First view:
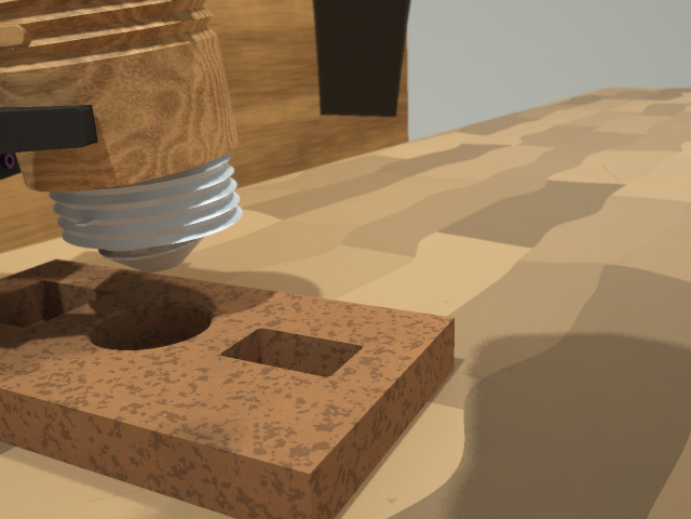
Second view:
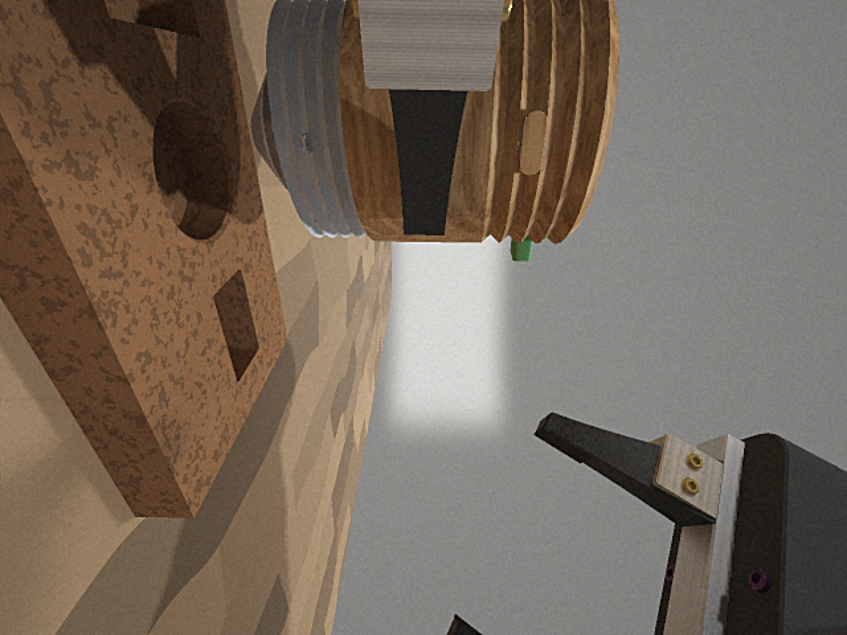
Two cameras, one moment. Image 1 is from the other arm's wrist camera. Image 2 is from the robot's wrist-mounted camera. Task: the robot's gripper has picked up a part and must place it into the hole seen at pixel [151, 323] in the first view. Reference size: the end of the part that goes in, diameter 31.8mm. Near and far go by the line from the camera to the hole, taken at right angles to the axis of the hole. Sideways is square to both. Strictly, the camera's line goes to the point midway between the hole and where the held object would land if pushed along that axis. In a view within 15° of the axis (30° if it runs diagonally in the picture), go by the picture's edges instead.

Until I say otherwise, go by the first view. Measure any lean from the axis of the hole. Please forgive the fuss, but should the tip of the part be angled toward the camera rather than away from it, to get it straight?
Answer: Yes

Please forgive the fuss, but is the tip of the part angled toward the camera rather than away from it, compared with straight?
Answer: No

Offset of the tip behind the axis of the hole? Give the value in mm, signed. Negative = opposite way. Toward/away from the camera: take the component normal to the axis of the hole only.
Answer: 17

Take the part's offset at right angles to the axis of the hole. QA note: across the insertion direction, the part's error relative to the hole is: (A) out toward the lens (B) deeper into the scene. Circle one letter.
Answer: B

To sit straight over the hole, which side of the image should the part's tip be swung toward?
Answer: Left

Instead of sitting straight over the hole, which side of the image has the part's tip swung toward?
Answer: Right

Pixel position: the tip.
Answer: (161, 263)

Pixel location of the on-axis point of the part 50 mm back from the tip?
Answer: (117, 92)

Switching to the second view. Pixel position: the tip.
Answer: (264, 133)

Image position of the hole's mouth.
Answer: (200, 174)

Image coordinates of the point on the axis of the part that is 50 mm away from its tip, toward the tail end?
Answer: (444, 130)

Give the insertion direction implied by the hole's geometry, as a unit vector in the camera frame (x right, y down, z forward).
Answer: [-1.00, -0.02, -0.01]

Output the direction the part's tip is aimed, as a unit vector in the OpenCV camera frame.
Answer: [-0.99, -0.03, 0.12]

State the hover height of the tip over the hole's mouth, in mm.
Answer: 12 mm

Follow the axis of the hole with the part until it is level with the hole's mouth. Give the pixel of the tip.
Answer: (221, 132)

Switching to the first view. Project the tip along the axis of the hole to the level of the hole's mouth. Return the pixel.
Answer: (166, 300)

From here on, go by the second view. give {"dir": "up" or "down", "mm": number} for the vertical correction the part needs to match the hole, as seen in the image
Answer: {"dir": "down", "mm": 10}

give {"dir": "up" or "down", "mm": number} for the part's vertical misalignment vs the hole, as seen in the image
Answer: {"dir": "up", "mm": 10}
